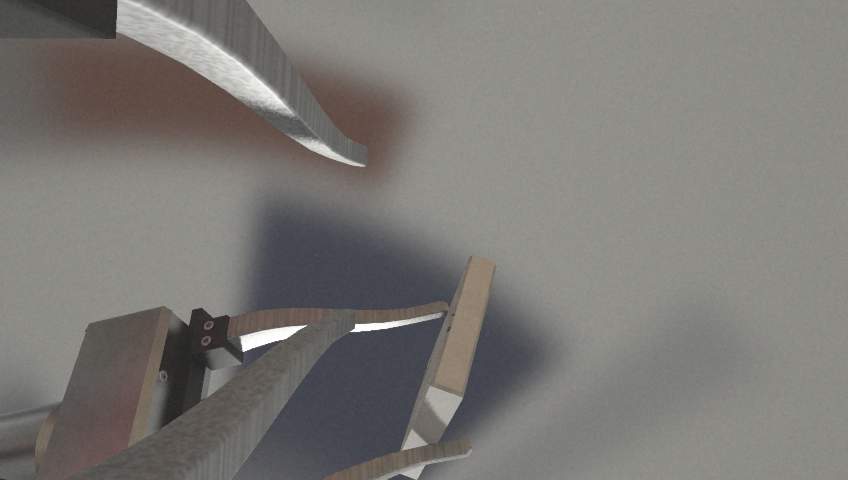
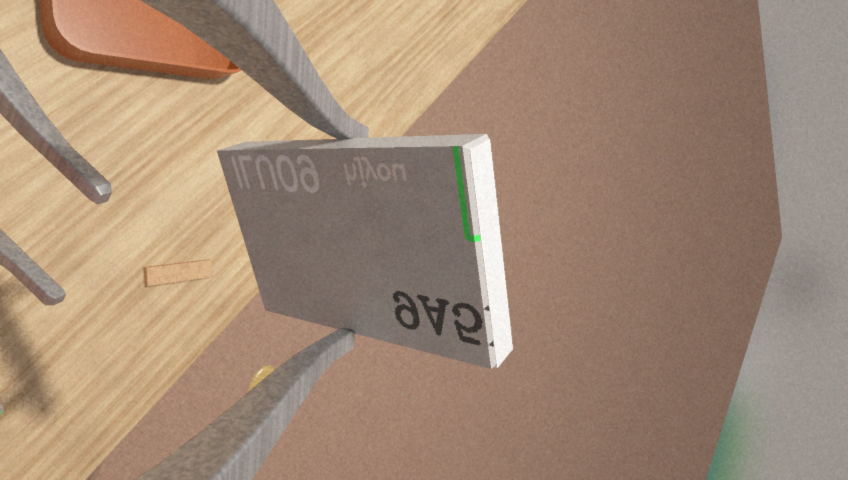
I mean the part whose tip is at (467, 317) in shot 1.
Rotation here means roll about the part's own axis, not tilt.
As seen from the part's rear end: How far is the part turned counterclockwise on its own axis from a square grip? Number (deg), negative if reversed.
23
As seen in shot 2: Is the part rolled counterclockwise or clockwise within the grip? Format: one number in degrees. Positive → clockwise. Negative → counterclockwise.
-23
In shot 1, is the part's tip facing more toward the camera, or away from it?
toward
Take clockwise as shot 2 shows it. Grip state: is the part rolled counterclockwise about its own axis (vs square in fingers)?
yes
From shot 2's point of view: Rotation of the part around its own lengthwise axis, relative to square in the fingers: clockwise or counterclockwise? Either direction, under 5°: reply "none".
counterclockwise
